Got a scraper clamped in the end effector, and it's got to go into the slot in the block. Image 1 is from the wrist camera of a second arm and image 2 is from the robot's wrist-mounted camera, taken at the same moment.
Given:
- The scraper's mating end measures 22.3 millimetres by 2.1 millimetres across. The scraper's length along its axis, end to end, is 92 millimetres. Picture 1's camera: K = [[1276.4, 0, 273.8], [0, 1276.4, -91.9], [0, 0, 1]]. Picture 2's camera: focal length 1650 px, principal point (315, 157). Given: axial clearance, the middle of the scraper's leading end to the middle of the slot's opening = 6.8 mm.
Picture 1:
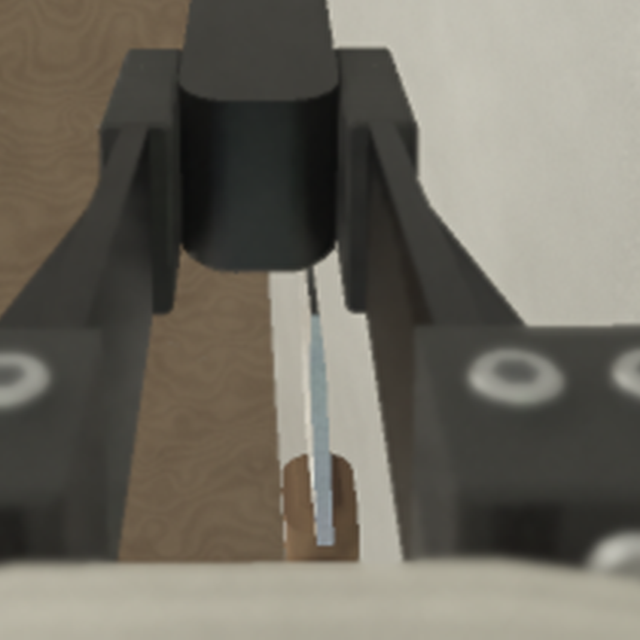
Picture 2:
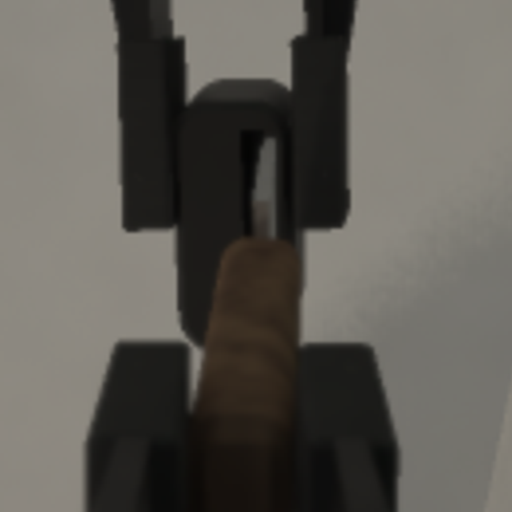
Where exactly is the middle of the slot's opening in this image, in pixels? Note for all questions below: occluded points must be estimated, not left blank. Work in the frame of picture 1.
(284, 208)
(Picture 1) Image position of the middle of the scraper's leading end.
(308, 262)
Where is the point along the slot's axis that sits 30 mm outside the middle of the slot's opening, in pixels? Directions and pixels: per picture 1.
(284, 411)
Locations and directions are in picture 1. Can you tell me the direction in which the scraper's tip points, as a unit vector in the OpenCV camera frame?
[-0.05, -0.95, -0.32]
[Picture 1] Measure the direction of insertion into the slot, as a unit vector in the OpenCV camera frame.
[0.00, -0.96, -0.27]
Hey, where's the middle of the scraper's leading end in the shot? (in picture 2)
(270, 209)
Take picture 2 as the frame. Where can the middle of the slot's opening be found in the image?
(254, 207)
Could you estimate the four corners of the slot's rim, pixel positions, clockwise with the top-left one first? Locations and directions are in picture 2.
(240, 130), (263, 129), (268, 283), (245, 284)
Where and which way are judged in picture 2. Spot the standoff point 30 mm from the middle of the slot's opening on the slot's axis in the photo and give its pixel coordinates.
(233, 259)
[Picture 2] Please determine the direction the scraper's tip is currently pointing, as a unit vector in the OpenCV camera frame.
[0.01, -0.25, 0.97]
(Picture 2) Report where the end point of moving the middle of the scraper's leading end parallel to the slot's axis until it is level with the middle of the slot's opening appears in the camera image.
(274, 199)
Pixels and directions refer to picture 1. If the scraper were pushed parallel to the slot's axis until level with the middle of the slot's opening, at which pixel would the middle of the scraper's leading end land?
(309, 213)
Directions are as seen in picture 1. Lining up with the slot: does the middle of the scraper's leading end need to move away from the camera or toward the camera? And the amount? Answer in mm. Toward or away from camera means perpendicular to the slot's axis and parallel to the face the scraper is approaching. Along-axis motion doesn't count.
away, 1 mm
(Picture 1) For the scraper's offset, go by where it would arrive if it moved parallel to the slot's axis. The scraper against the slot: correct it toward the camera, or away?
away
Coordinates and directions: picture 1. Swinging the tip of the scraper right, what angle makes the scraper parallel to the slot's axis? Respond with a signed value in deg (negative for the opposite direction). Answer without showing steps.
2.7
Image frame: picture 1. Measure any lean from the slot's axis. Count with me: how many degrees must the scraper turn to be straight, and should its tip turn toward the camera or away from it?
3.1 degrees, away from the camera.
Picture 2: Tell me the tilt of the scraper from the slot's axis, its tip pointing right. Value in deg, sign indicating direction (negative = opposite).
-2.9
